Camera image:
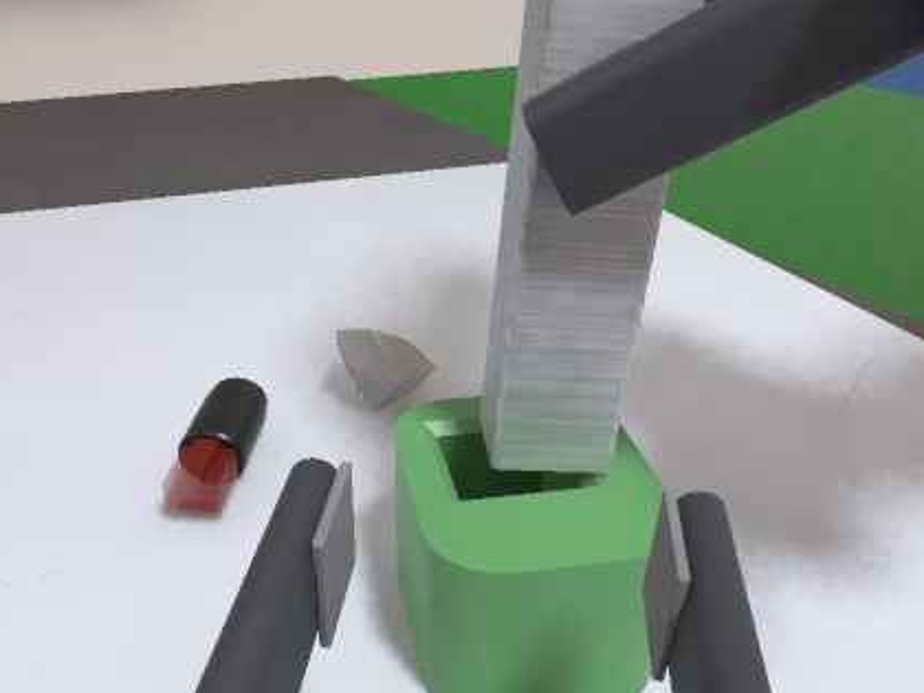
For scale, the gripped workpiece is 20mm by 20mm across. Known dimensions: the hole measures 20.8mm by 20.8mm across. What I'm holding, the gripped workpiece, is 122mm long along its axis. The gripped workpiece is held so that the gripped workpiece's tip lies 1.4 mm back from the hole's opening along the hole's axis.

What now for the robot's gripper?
Tilt the gripped workpiece's top 3° left and 4° to the near side, pivoting on its bottom. Twist it 7° counterclockwise, as seen from its top. Move the gripped workpiece 5.8 mm left and 2.1 mm to the near side. Then guide it straight in.
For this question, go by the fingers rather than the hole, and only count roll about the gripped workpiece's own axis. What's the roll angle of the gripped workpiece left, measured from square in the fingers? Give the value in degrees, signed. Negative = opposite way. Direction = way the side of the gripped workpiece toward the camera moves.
-17
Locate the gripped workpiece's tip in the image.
(541, 441)
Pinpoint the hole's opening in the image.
(507, 452)
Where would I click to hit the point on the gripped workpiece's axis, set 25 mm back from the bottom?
(563, 302)
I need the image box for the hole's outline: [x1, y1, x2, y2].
[436, 416, 584, 493]
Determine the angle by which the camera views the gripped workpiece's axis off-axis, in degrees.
63
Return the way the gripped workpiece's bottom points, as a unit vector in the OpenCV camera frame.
[-0.08, 0.86, 0.51]
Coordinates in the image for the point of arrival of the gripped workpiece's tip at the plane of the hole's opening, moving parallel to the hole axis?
(541, 448)
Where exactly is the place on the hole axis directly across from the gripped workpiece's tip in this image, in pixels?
(507, 445)
